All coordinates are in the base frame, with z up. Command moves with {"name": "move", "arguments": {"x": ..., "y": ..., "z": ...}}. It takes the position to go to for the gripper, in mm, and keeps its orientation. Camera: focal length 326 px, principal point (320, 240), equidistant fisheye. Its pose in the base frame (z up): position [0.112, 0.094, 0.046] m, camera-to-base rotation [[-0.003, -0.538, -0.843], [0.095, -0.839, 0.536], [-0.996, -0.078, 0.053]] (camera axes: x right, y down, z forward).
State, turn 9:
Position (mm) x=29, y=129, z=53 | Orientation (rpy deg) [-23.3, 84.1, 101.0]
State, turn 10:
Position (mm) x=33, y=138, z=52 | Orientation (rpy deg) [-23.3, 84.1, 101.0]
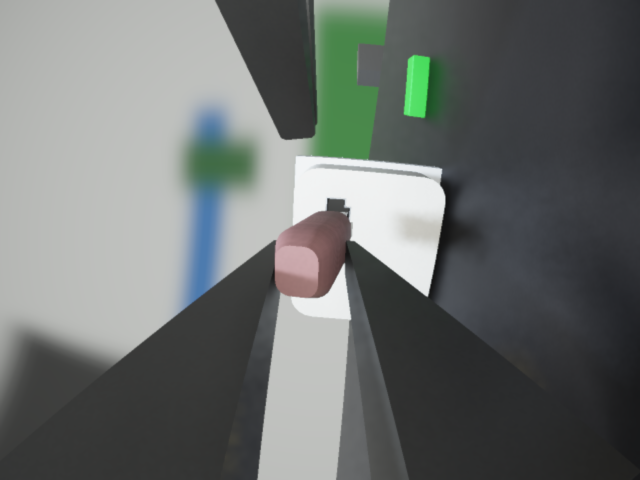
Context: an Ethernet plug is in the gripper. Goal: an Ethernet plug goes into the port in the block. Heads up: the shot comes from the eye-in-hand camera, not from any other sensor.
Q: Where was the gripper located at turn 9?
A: x=29, y=129, z=53
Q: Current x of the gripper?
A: 33 mm
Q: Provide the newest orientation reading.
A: [-23.3, 84.1, 101.0]
